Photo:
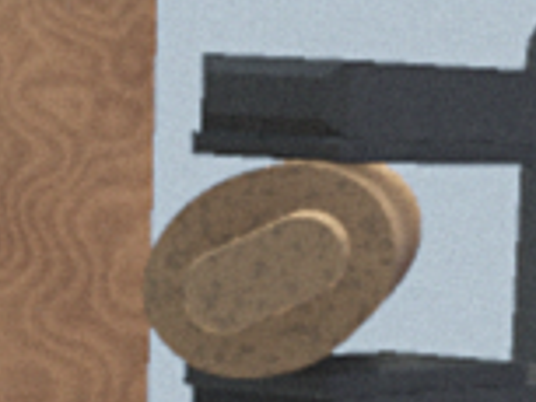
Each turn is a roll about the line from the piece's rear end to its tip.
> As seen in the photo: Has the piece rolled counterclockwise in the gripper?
yes
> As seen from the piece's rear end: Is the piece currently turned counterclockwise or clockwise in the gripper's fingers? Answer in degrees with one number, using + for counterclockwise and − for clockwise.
-28
